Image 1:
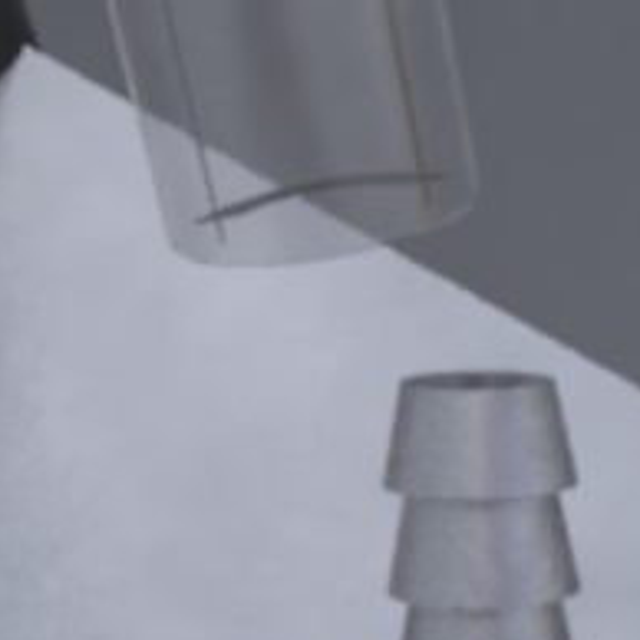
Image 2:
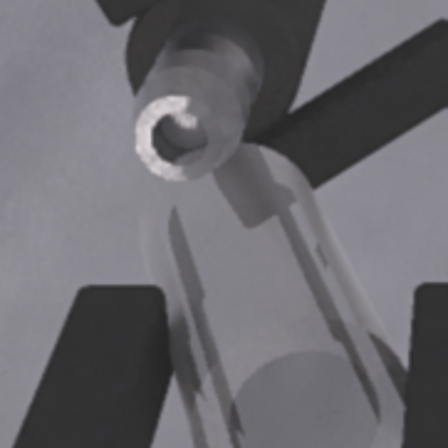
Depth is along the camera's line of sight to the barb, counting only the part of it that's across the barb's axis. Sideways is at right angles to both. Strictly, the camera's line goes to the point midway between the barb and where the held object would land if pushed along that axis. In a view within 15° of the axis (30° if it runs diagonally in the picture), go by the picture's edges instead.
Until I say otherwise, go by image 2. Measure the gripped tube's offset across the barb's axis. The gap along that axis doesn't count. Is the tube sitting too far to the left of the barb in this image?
No
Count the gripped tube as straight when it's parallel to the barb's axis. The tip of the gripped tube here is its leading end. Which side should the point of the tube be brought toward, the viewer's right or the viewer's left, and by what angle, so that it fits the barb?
The viewer's right, 14°
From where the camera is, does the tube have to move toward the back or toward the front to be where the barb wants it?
front
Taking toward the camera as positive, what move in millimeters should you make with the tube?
3 mm
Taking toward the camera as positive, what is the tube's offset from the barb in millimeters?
-3 mm
